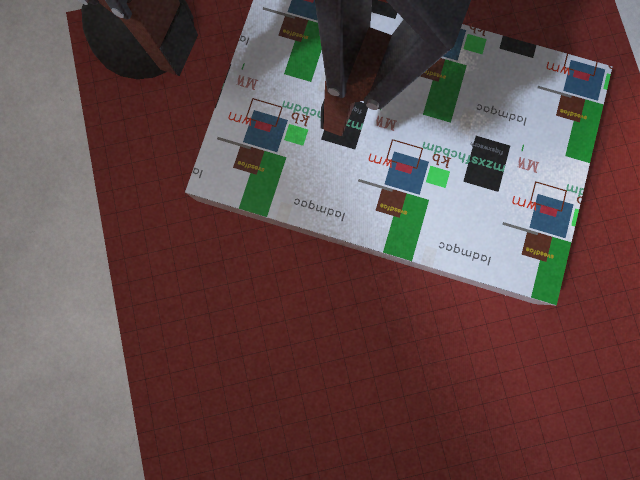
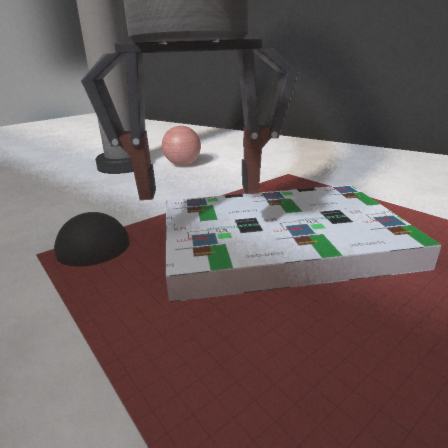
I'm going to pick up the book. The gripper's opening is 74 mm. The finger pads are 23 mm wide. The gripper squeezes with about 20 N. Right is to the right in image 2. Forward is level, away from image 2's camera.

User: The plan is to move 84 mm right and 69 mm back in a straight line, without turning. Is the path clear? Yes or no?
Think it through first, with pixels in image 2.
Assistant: Path of the gripper's tip: [199, 191] to [323, 226]
Height above the table: 65 mm to 65 mm
Nothing is in the way.
Answer: Yes
